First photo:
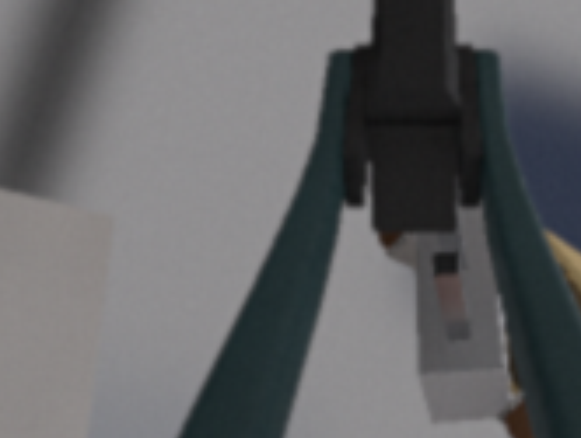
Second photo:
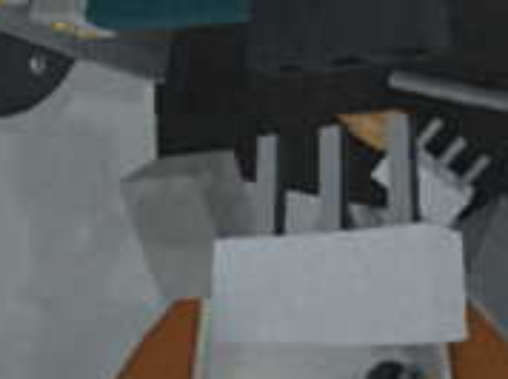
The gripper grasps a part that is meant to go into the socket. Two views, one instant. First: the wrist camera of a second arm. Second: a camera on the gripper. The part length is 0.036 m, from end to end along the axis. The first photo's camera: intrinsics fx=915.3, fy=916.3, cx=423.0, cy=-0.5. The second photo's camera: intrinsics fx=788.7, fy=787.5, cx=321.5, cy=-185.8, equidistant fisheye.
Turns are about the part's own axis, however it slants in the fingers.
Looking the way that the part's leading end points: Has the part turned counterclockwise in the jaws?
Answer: yes
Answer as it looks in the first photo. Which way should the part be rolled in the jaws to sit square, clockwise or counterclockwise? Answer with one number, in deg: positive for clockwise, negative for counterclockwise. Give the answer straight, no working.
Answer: -30
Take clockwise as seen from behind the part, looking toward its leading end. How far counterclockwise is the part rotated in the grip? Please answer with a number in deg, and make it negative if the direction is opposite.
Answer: 30
